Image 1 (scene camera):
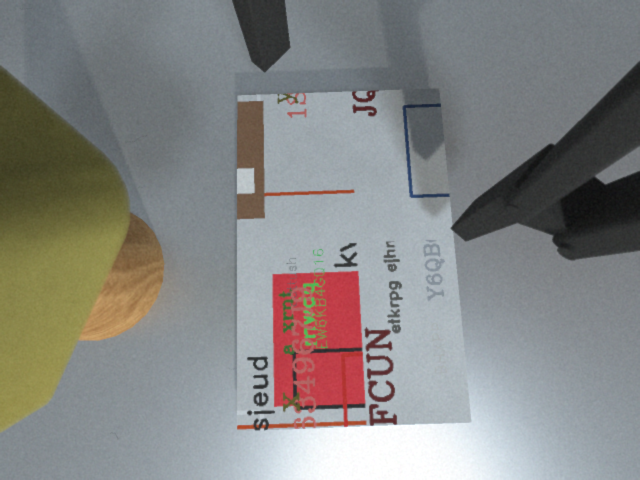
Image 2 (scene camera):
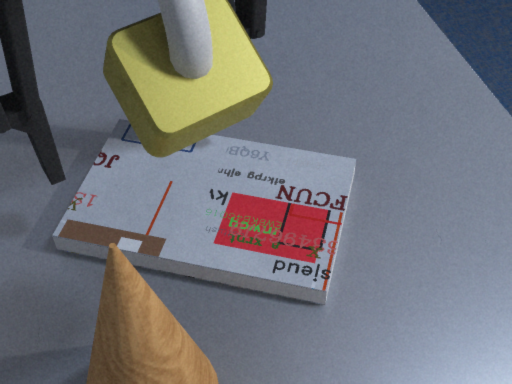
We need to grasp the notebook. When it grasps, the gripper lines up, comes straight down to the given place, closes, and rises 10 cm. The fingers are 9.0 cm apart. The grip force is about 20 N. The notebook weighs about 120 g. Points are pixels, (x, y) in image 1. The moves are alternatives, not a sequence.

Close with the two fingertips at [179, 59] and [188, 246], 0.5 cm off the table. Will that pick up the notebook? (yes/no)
no

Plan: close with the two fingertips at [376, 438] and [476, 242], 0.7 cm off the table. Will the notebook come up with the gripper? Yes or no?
No
